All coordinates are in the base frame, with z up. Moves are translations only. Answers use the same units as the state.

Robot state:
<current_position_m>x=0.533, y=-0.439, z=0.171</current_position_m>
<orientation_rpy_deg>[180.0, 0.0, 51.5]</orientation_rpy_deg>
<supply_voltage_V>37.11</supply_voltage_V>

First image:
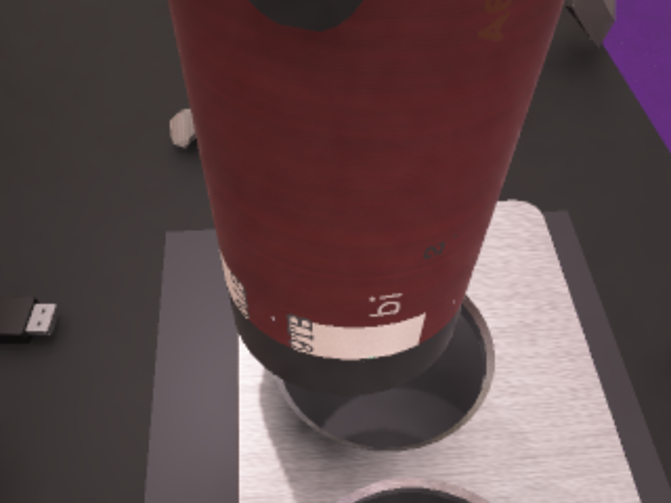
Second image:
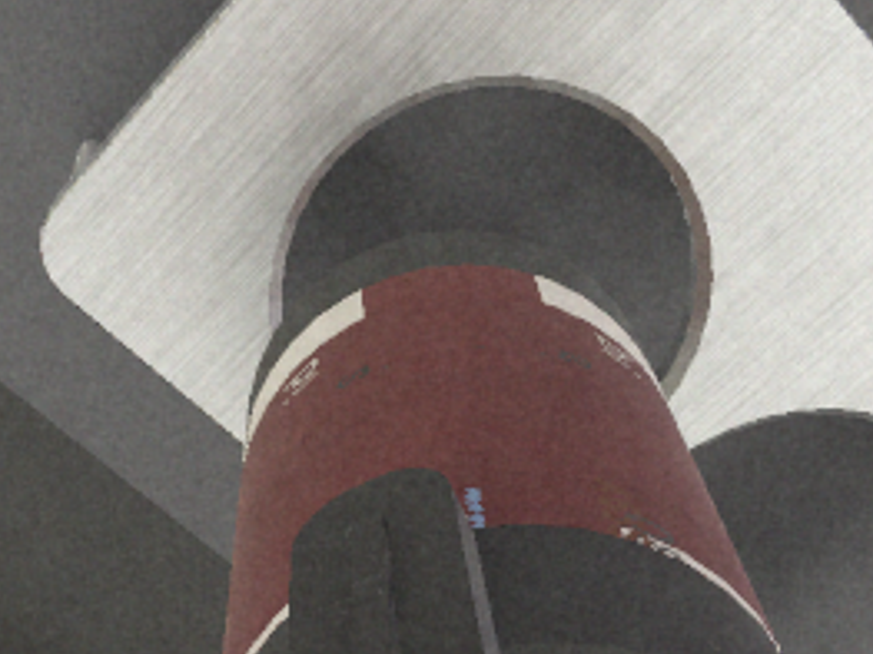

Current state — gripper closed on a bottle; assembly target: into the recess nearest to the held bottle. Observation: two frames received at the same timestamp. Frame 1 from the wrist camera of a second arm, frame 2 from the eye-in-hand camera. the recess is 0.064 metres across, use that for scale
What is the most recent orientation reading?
[180.0, 0.0, 51.5]
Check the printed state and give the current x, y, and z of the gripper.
x=0.533, y=-0.439, z=0.171
